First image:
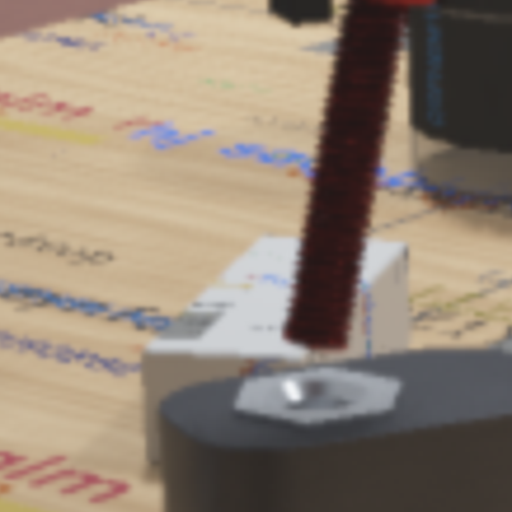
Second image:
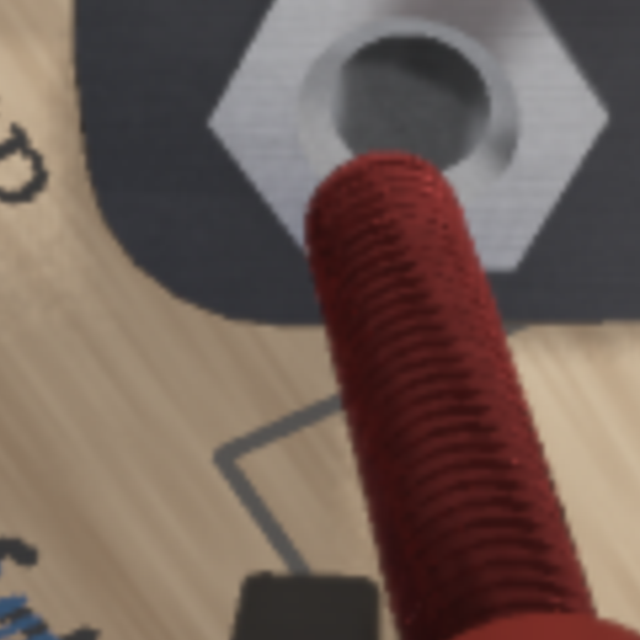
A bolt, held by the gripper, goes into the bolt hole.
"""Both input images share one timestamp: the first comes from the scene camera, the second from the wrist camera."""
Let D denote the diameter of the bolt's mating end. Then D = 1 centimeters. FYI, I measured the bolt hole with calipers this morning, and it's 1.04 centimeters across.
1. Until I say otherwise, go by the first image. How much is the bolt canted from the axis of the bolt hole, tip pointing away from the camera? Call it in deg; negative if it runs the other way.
-4

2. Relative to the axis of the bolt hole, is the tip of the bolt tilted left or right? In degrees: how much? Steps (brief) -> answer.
Tip at (314, 343)
30 mm back along its center line: (352, 135)
If it were straight, that would be at (307, 135)
The difference has a component of 44.6 px right
At about 7.29 px/mm, that's 44.6 / 7.29 = 6.1 mm
Its tail end leans asin(6.1 / 30) = 12° that way, so its tip points left
Answer: 12° left

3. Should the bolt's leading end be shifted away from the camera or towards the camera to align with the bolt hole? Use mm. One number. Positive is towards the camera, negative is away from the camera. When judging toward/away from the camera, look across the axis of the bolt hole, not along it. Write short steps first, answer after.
The first image: tip at (314, 343), bolt hole at (317, 394)
The second image: tip at (381, 217), bolt hole at (408, 120)
Let g be the gap along the axis, d the offset away from the first image's camera, and s the offset to the right in the first image
s ≈ -0.2 mm
In the first image it looks 7.2 mm out along the axis: 0.95 g + 0.31 d = 7.2
In the second image it looks 6.2 mm out along the axis: 0.46 g - 0.87 d + 0.18 s = 6.2
Solving: g = 8.5 mm, d = -2.7 mm
Answer: -2.7
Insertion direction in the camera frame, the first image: [0.04, 0.94, 0.33]
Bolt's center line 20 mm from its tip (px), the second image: (430, 393)
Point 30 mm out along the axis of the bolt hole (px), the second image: (369, 372)
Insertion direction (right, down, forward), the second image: [0.01, -0.45, 0.89]
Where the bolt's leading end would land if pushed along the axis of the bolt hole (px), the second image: (391, 153)
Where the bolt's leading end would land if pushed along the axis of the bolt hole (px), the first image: (316, 400)
